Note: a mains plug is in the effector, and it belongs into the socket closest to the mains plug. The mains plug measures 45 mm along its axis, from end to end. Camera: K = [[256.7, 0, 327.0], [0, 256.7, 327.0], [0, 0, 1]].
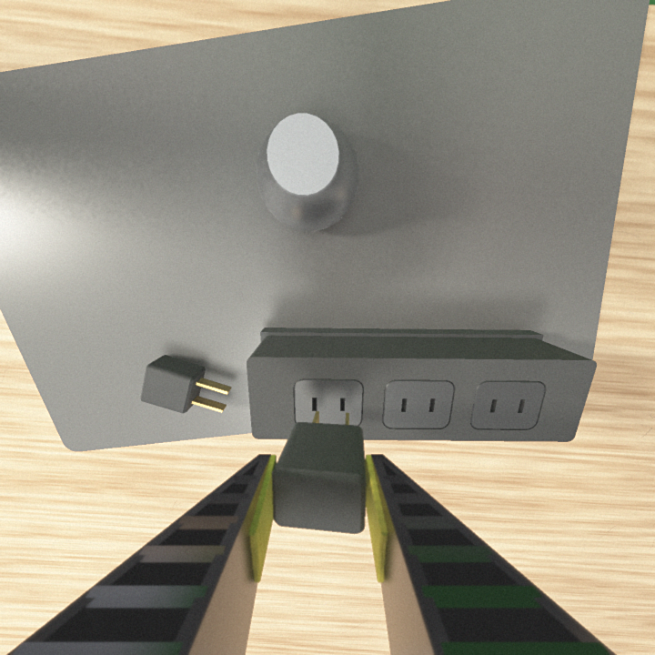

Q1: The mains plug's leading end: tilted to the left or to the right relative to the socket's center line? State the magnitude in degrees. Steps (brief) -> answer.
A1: Leading end at (332,418)
30 mm back along its center line: (324,466)
If it were straight, that would be at (334,476)
The difference has a component of 10.1 px to the left
At about 3.21 px/mm, that's 10.1 / 3.21 = 3.1 mm
Its back end leans asin(3.1 / 30) = 6° that way, so its leading end points to the right
Answer: right, 6 degrees

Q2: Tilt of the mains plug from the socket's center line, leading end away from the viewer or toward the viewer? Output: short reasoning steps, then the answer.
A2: If it were straight, the mains plug would be seen about 35° from end-on
It's seen about 28° from end-on
Its back end leans 35 - 28 = 7° toward the viewer, so its leading end points away from the viewer
Answer: away

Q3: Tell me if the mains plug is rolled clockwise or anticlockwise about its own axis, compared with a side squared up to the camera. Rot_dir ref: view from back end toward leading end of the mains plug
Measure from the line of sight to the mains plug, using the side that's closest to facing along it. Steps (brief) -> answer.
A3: Across its leading end, its midline runs from (316,417) to (349,419)
Square to the camera, that would run from (316,415) to (349,421)
So it's rolled about 9° anticlockwise
Answer: anticlockwise

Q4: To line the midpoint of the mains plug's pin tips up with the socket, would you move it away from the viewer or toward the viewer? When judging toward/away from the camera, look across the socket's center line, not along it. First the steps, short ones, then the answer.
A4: Leading end at (332,418), socket at (328,404)
Gap along the axis ≈ 7.7 mm
Pushed straight in, it lands at (332,408)
Its miss has a component of 3.7 px away from the viewer
Scale that way ≈ 1.95 px/mm
Offset = 3.7 / 1.95 = 1.9 mm
Answer: toward

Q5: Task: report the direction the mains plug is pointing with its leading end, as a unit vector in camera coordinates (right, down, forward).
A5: [0.11, -0.15, 0.98]

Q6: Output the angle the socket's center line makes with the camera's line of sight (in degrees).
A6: 32 degrees
